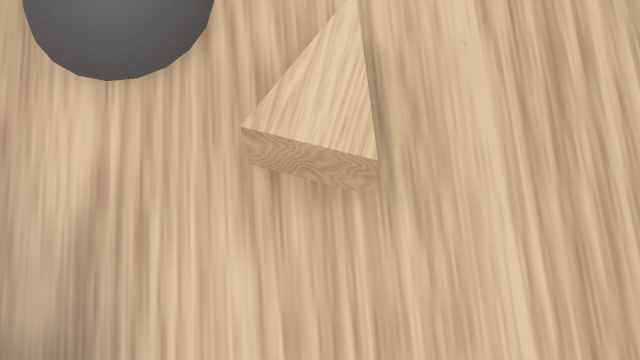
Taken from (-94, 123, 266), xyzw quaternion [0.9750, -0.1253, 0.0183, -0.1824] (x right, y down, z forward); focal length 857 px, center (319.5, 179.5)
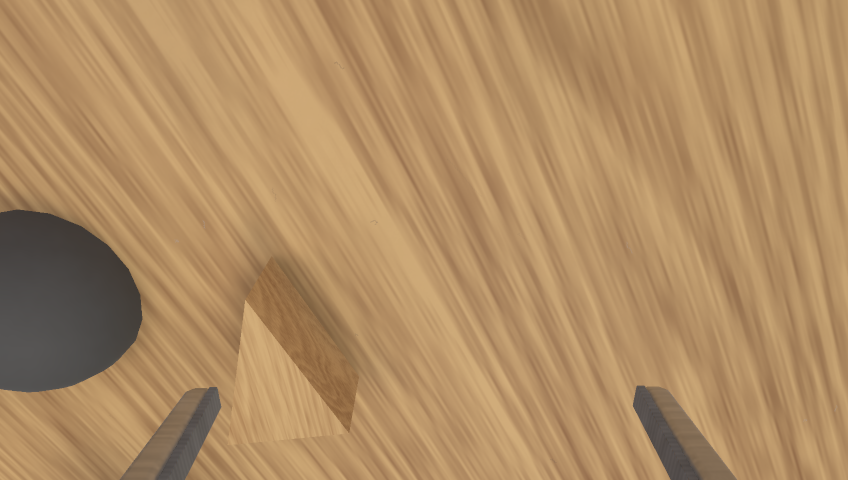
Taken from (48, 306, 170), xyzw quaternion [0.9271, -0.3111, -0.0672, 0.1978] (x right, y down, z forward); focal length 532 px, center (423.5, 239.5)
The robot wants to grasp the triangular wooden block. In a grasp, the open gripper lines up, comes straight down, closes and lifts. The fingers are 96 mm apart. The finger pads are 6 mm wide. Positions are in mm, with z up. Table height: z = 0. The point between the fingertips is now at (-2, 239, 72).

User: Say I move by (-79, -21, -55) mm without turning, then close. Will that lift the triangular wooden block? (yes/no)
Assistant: no
